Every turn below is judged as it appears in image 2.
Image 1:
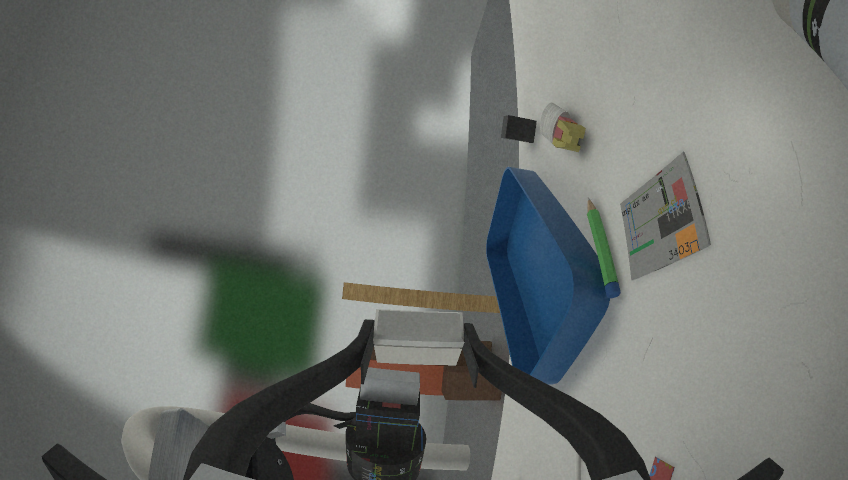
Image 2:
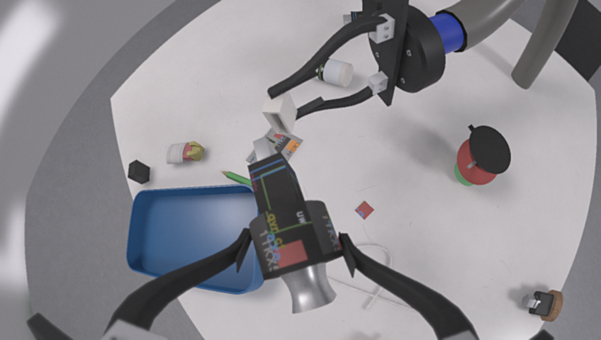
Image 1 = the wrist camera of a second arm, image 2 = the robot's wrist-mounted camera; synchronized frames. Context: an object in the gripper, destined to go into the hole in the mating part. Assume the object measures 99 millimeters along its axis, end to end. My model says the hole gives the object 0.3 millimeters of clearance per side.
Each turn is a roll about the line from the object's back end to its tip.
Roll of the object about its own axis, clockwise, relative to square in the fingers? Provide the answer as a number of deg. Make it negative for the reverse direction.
-17.5
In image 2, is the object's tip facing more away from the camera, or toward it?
away
